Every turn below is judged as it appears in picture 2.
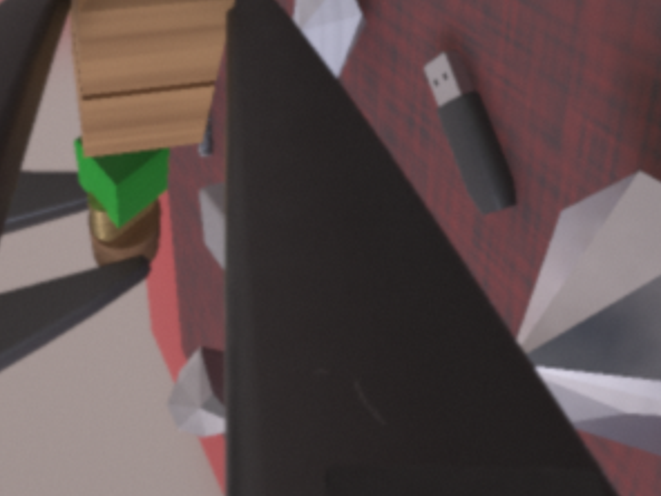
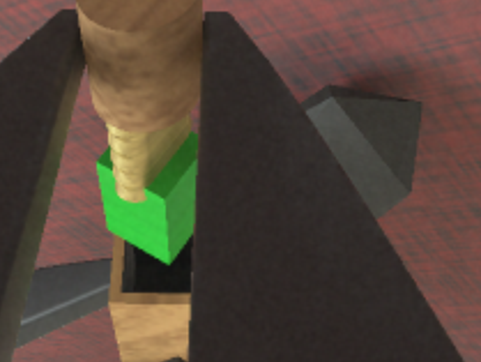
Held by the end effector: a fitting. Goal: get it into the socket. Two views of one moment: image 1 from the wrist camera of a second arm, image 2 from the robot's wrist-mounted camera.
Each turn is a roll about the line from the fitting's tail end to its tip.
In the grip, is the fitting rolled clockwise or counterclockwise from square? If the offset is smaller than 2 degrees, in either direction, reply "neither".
clockwise
